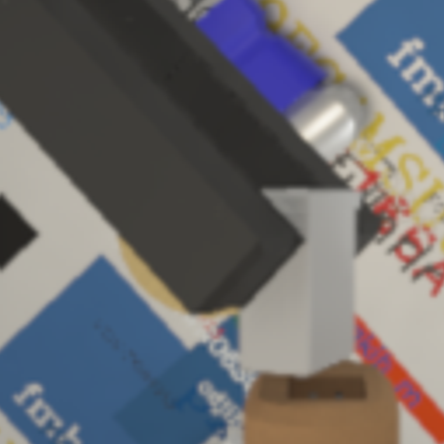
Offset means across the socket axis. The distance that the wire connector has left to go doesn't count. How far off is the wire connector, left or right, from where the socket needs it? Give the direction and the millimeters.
3.0 mm left

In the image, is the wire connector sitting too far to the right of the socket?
No

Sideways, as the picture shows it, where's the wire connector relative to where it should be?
Too far left
